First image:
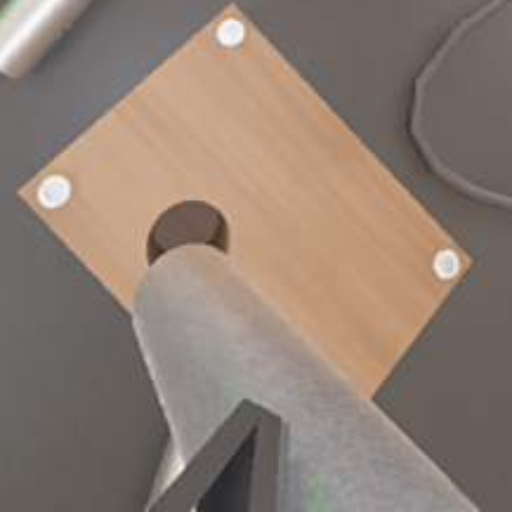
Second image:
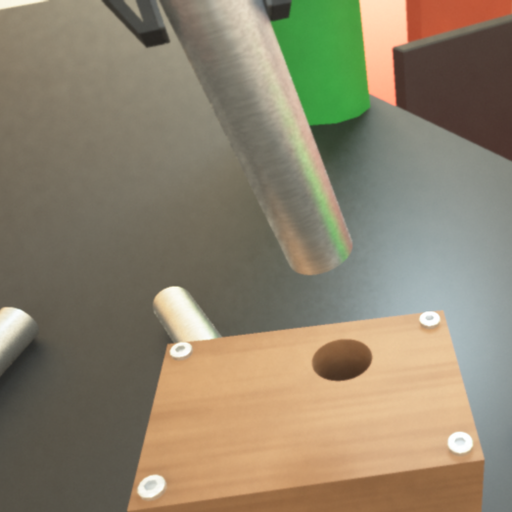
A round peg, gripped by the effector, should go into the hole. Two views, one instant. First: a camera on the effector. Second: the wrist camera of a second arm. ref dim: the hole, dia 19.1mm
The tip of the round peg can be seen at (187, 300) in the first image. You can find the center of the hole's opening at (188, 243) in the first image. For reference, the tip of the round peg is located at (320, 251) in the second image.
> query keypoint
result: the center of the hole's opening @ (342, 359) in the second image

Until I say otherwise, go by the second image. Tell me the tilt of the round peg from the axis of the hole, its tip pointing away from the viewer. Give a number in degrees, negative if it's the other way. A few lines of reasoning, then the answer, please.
If it were straight, the round peg would be seen about 57° from end-on
It's seen about 54° from end-on
Its back end leans 57 - 54 = 3° toward the viewer, so its tip points away from the viewer
Answer: 3

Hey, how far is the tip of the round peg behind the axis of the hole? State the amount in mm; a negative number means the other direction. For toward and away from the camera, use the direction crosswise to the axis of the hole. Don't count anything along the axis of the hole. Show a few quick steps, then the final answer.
Tip at (320, 251), hole at (342, 359)
Gap along the axis ≈ 38.6 mm
Pushed straight in, it lands at (339, 354)
Its miss has a component of 5.1 px away from the viewer
Scale that way ≈ 2.15 px/mm
Offset = 5.1 / 2.15 = 2.4 mm
Answer: 2.4
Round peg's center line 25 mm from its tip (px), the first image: (226, 361)
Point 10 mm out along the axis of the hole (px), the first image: (190, 252)
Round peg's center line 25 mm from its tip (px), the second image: (286, 172)
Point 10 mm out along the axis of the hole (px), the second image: (337, 335)
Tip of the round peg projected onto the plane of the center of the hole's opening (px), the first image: (183, 254)
